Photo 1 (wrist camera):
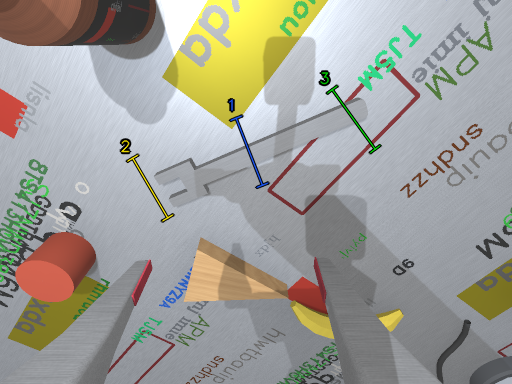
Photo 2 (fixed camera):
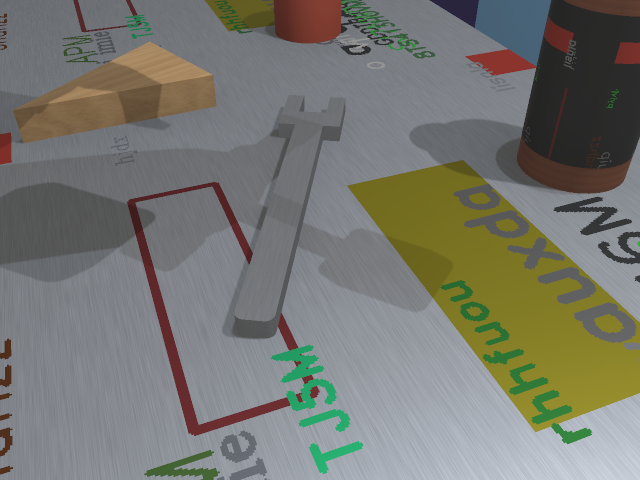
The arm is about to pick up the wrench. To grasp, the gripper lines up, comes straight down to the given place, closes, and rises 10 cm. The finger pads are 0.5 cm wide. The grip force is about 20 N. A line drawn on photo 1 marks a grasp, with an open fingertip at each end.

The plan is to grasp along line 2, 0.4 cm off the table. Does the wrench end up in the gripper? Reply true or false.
false
